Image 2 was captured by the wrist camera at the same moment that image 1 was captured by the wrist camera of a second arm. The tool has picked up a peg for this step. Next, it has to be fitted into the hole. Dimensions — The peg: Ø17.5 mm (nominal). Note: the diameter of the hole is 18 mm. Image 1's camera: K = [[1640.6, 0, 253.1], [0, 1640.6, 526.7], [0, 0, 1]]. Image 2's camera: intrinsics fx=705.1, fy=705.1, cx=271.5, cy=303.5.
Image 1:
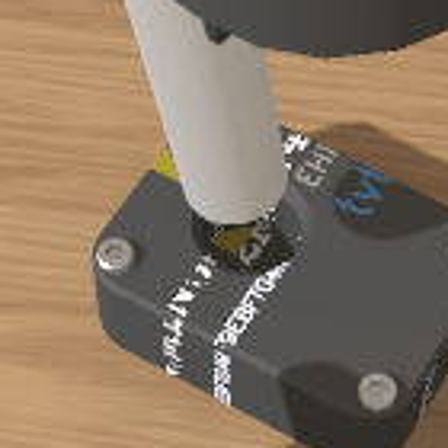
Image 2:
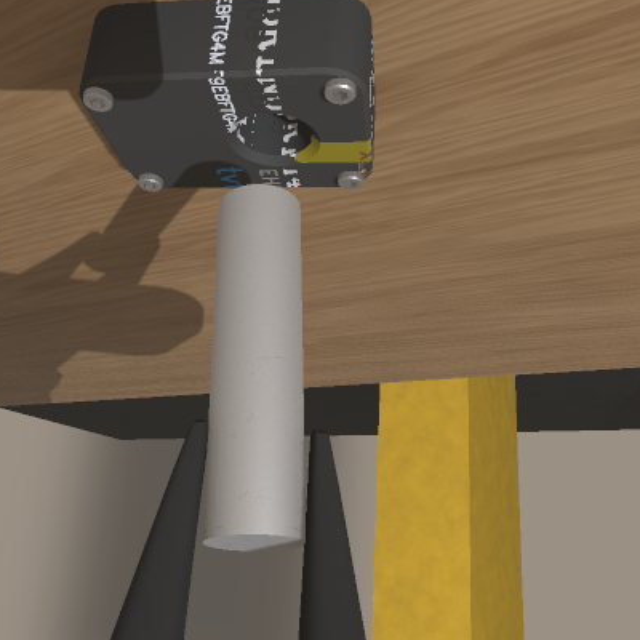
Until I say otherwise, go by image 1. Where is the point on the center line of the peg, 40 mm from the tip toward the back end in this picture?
(195, 23)
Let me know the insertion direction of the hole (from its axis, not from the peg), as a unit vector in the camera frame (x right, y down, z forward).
[-0.01, 0.41, 0.91]
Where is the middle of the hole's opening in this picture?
(251, 223)
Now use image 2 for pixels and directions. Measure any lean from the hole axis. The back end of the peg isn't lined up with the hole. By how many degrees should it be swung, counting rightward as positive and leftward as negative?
-4°
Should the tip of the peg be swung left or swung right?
It should be swung right.
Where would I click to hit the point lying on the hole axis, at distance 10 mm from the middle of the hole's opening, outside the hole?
(270, 179)
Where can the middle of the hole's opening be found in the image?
(273, 141)
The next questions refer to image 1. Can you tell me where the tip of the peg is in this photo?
(235, 178)
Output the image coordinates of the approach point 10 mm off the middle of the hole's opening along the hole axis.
(252, 190)
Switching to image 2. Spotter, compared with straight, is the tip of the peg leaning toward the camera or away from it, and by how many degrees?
Away from the camera, 8°
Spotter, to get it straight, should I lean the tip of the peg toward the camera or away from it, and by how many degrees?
Toward the camera, 8°
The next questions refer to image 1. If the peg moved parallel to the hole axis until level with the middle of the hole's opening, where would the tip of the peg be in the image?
(235, 250)
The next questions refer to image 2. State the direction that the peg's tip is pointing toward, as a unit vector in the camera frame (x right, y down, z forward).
[0.00, -0.89, 0.46]
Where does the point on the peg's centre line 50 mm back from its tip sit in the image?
(256, 435)
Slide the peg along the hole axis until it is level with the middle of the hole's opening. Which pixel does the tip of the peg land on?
(268, 125)
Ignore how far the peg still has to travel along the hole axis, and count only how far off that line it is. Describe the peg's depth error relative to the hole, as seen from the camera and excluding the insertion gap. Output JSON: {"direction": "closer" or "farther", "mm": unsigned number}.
{"direction": "closer", "mm": 6}
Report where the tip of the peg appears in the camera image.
(259, 209)
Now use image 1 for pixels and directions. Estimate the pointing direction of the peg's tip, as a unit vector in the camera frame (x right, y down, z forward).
[0.13, 0.36, 0.92]
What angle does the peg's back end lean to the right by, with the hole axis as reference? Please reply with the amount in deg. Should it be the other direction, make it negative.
-8
